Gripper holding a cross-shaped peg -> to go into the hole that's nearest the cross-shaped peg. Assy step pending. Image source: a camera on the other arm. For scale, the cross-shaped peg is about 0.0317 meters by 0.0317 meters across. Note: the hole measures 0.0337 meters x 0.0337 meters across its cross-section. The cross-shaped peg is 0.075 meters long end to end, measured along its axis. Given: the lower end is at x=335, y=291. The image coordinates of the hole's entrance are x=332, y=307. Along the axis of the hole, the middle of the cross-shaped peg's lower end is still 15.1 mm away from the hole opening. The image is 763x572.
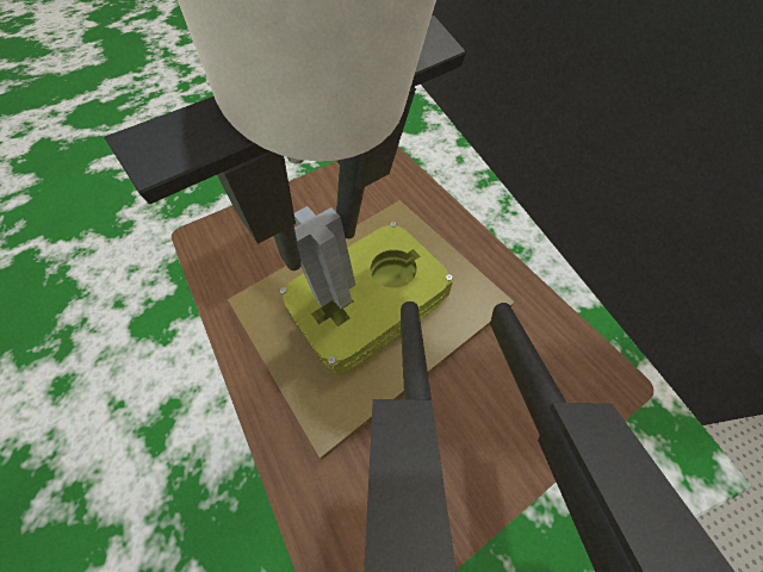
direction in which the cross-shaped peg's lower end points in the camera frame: [0.06, 0.54, 0.84]
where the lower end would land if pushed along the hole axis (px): x=338, y=300
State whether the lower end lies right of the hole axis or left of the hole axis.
right
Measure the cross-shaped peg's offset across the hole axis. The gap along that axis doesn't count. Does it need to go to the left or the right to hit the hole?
left
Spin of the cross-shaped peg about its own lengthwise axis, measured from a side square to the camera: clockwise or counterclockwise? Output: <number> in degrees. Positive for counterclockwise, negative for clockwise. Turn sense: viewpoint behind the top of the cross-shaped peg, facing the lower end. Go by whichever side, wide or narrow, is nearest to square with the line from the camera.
+17
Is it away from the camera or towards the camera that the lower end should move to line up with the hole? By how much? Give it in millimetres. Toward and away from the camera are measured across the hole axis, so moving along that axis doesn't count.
towards, 4.4 mm
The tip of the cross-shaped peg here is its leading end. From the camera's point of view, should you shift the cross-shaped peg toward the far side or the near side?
The near side
